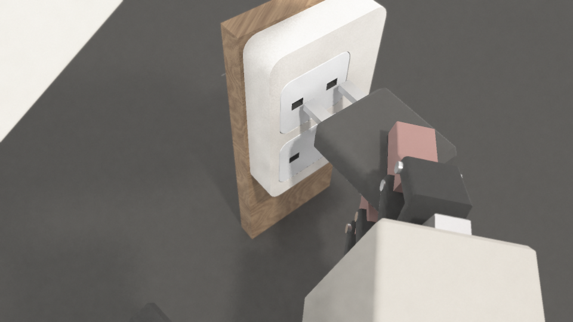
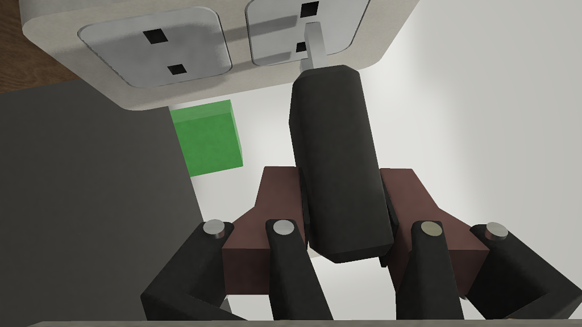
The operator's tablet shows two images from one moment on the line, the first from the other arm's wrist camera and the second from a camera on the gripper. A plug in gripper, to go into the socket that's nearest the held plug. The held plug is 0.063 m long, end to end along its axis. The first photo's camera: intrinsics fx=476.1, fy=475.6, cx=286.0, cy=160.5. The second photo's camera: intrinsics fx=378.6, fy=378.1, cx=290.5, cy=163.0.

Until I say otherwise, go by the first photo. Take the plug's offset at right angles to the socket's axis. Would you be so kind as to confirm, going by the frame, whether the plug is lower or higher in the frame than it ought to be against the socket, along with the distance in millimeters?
Higher, 3 mm
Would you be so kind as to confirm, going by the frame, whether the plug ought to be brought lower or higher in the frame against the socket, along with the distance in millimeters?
Lower, 3 mm
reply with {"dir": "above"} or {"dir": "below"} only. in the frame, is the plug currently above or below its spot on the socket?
{"dir": "above"}
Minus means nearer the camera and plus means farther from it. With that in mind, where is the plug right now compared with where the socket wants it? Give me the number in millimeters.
+2 mm
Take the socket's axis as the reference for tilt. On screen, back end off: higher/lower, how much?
Lower, 3°
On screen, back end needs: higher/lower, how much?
Higher, 3°
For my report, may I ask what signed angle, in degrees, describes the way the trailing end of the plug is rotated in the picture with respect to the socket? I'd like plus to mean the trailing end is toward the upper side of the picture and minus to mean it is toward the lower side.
-3°
